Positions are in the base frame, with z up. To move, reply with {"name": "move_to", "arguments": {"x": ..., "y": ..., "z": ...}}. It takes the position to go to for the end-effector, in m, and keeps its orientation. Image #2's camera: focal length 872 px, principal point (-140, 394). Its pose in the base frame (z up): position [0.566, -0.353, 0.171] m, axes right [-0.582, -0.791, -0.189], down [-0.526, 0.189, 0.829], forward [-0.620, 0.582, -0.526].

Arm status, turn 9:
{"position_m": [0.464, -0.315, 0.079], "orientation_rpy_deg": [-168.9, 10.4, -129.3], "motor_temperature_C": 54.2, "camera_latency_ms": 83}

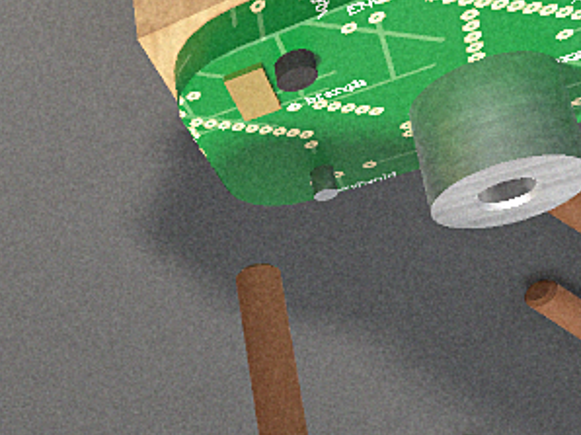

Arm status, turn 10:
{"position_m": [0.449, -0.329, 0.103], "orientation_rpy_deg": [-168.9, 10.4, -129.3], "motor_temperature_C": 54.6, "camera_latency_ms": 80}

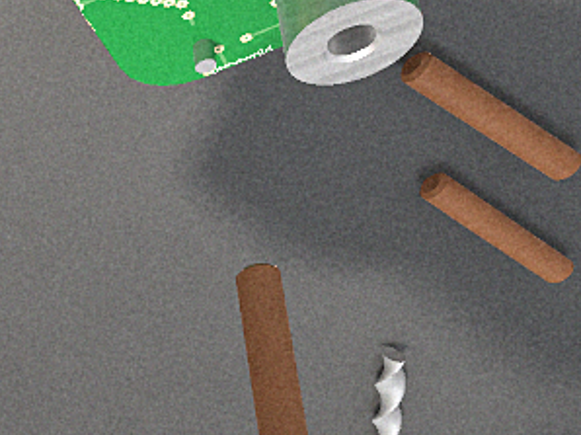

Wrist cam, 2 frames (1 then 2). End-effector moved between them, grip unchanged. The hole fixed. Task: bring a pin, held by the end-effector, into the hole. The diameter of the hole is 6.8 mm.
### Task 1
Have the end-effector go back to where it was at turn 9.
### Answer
{"name": "move_to", "arguments": {"x": 0.464, "y": -0.315, "z": 0.079}}

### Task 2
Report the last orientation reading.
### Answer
[-168.9, 10.4, -129.3]
